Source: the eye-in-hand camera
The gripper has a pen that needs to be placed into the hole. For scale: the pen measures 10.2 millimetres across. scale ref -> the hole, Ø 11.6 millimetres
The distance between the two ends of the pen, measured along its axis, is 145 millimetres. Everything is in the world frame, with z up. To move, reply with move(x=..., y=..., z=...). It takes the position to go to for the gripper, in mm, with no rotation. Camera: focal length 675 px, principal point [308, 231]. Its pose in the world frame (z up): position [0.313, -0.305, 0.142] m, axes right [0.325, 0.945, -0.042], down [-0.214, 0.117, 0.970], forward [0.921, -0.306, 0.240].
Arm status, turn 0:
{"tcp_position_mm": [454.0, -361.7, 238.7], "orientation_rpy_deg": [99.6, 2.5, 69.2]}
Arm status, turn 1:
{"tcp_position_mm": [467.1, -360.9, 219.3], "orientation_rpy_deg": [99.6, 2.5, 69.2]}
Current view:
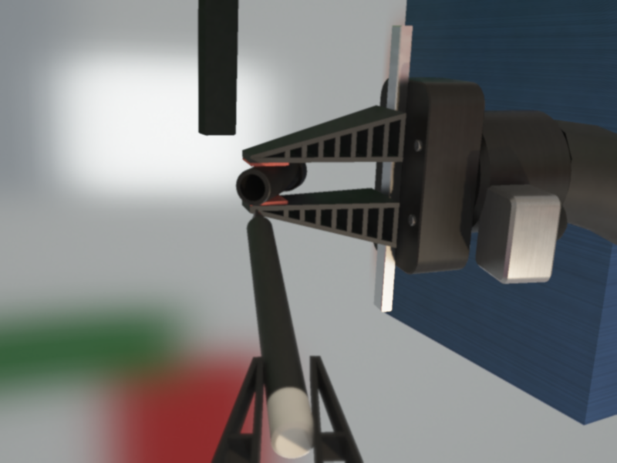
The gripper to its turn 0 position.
move(x=454.0, y=-361.7, z=238.7)
